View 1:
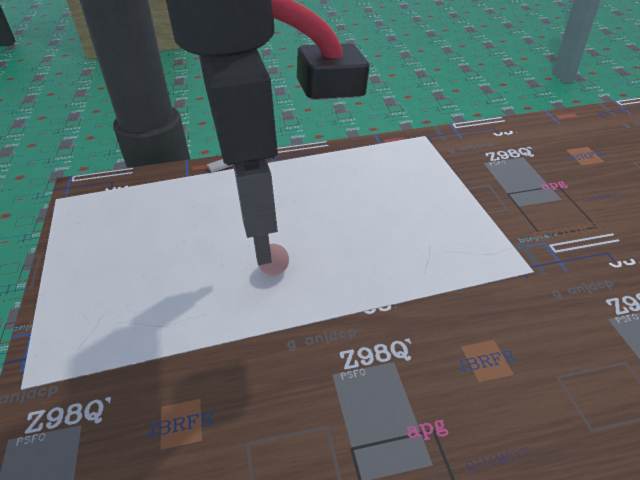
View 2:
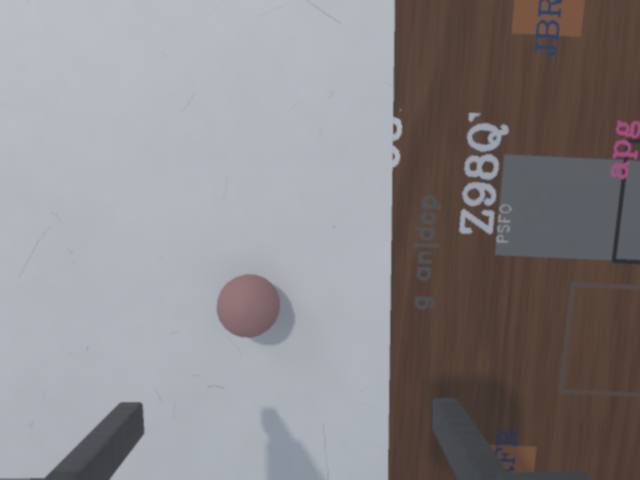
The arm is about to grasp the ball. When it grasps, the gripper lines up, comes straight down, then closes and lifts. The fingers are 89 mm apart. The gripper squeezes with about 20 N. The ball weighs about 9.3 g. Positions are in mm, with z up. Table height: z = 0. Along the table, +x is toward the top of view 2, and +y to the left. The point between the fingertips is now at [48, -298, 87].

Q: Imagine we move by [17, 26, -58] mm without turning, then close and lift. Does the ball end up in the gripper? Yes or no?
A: No

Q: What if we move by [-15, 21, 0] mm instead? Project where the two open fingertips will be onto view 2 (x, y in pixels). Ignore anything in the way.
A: [80, 461] and [363, 458]

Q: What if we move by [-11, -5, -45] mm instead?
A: [205, 382] and [411, 380]

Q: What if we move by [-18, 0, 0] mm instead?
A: [148, 470] and [430, 466]

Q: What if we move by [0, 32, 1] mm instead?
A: [39, 418] and [328, 415]

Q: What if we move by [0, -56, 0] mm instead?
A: [324, 416] and [609, 412]
